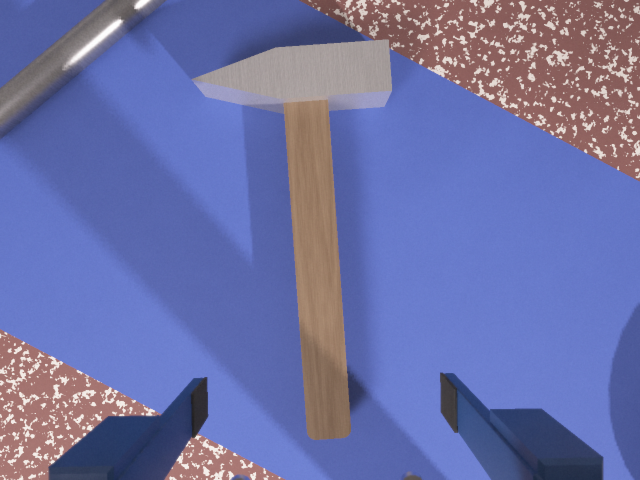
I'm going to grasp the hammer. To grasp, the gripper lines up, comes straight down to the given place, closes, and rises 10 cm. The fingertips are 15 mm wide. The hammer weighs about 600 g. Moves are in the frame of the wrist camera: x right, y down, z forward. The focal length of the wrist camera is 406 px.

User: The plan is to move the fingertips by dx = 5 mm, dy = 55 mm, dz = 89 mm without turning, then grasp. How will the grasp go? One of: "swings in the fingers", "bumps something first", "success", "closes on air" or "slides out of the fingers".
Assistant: swings in the fingers

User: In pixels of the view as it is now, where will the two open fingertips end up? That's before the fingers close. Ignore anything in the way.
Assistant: (258, 431) and (404, 428)

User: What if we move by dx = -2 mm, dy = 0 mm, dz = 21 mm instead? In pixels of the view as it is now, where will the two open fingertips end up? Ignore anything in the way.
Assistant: (216, 377) and (420, 374)

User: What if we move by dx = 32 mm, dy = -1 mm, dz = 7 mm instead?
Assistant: (295, 387) and (516, 383)
